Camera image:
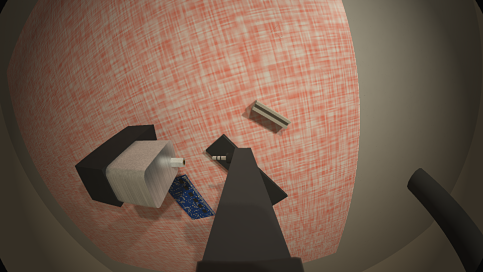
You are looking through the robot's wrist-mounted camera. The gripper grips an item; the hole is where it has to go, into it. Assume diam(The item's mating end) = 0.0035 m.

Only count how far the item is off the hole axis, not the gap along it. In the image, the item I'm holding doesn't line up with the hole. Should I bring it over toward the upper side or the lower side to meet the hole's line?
lower
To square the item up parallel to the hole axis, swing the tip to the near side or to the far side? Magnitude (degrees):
Unclear from this view: probably between 22° to the near side and 17° to the far side. I'd look again from closer, or from another side.
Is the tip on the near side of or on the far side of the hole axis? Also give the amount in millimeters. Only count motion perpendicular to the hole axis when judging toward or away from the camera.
Can't tell exactly from this view: somewhere between 22.0 mm to the near side and 9.0 mm to the near side. I'd look again from closer, or from another side.
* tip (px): [212, 157]
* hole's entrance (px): [184, 162]
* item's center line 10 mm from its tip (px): [223, 158]
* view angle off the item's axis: 68°
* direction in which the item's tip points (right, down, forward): [-0.98, 0.03, 0.20]
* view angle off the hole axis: 70°
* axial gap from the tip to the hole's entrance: 32.1 mm
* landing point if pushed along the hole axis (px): [179, 157]
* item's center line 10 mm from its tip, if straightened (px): [223, 157]
